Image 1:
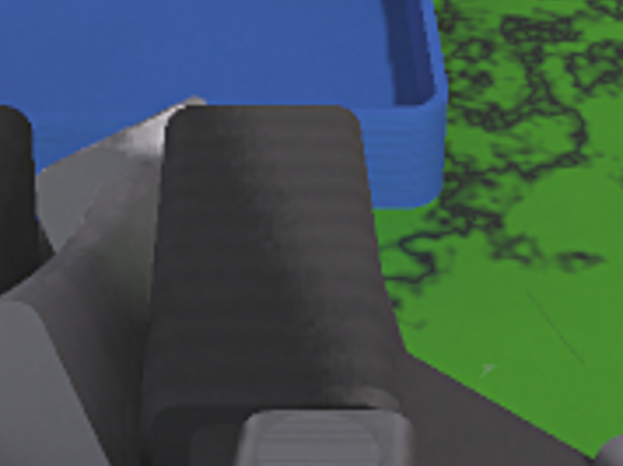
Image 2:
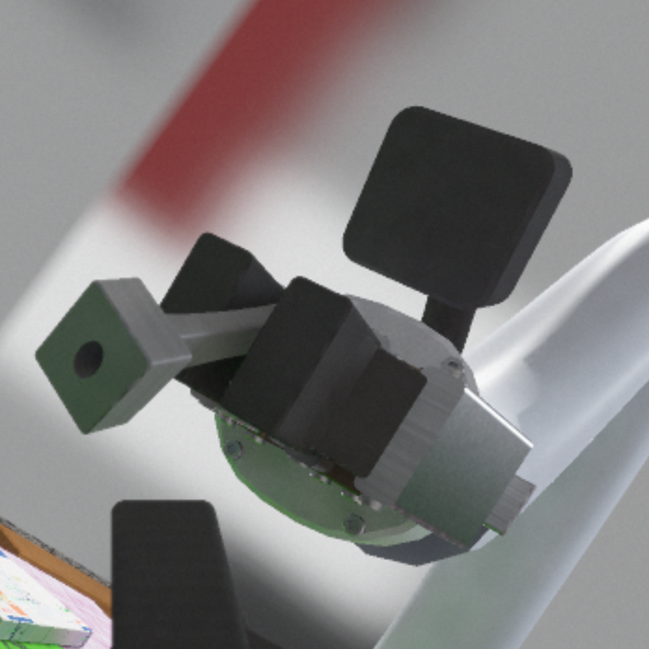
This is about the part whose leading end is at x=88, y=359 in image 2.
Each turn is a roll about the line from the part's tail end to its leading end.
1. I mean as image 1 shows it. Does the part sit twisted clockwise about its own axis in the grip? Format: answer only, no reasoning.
No
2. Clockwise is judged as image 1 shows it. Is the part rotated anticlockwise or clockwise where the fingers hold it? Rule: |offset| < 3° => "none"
Anticlockwise
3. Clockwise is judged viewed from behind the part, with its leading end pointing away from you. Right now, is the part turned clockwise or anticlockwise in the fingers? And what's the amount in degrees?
Anticlockwise, 26°
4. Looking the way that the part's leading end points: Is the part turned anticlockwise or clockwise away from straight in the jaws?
Anticlockwise
